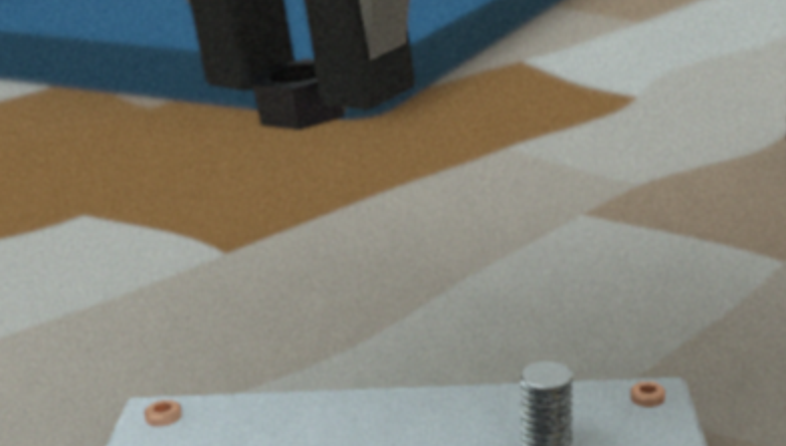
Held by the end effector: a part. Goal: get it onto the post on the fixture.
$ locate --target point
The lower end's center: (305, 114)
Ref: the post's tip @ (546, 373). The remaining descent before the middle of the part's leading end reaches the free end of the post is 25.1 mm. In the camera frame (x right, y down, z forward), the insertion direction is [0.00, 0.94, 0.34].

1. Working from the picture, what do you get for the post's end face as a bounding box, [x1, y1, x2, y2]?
[520, 360, 572, 386]

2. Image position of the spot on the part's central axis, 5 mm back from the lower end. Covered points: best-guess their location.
(298, 73)

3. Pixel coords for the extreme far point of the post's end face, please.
(543, 360)

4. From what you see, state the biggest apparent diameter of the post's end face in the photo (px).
52 px

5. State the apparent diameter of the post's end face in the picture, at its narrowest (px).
26 px

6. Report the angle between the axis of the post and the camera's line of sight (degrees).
61°

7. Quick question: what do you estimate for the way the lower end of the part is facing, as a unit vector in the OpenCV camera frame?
[0.09, 0.92, 0.38]

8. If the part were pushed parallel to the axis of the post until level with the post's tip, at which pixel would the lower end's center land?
(319, 309)

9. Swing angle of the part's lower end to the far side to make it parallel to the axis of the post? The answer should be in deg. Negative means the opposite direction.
-2

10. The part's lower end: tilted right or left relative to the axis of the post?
right

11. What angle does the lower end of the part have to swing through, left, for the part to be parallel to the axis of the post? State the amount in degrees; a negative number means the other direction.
5

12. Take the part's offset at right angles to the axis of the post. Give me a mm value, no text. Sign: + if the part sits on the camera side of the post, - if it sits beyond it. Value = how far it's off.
-19

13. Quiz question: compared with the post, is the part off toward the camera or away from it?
Away from it

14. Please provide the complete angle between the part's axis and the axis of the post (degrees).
6°
